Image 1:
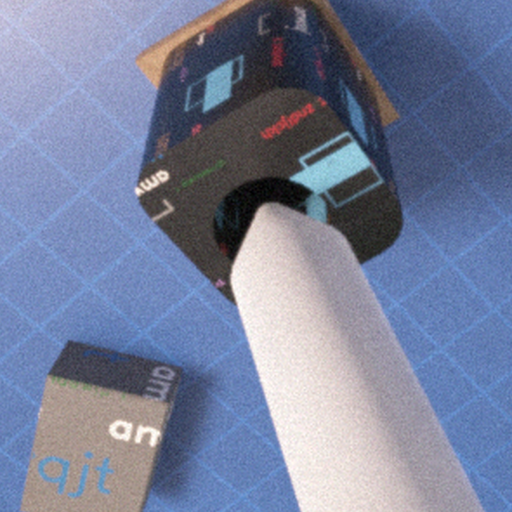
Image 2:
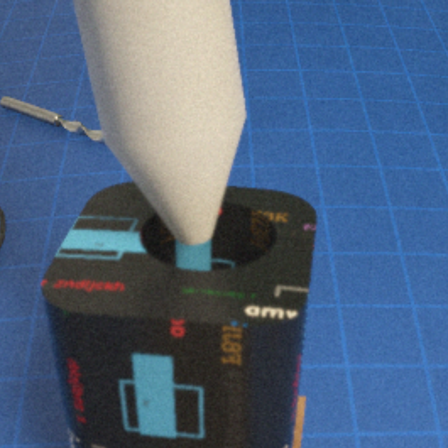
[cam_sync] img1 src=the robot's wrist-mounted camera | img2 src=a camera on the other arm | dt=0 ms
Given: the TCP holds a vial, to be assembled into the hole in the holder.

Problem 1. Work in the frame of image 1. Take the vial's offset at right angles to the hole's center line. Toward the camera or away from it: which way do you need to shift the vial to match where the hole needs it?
Away
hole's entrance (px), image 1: [272, 227]
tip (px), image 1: [270, 214]
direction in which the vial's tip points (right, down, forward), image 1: [-0.36, -0.53, 0.77]
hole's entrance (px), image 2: [207, 233]
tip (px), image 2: [195, 237]
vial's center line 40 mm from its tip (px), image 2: [156, 28]
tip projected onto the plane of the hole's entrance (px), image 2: [195, 241]
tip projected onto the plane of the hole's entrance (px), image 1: [270, 212]
